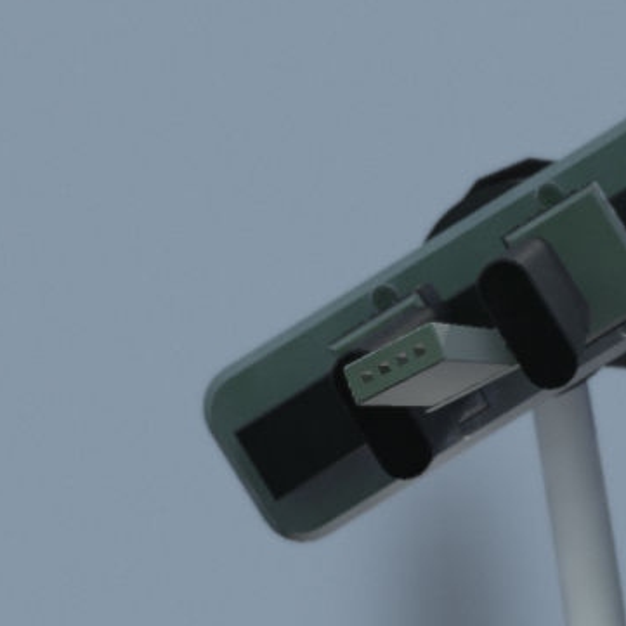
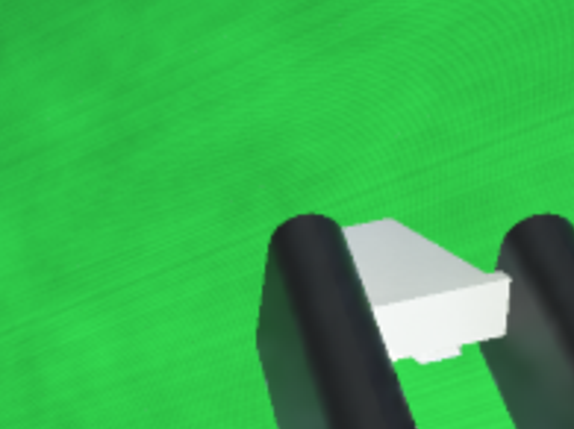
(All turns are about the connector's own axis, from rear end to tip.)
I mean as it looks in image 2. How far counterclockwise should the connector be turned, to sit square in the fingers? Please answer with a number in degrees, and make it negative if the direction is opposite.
-8
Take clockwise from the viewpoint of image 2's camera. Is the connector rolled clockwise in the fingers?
No
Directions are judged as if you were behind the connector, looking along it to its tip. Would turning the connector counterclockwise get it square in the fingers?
No
